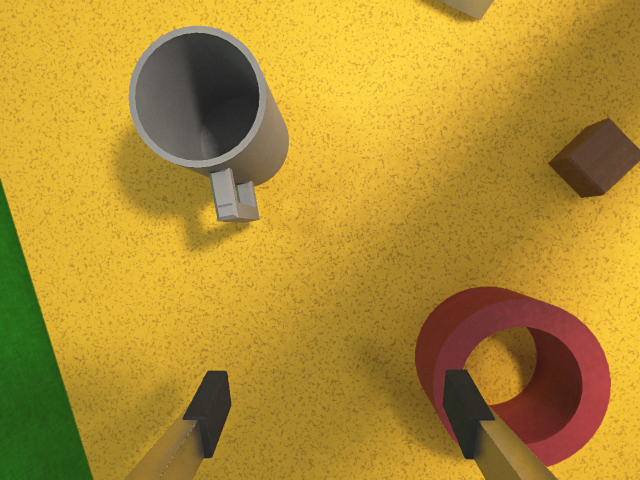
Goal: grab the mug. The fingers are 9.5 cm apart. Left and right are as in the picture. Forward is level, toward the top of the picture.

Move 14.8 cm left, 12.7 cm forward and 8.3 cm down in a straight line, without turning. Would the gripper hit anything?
Yes.
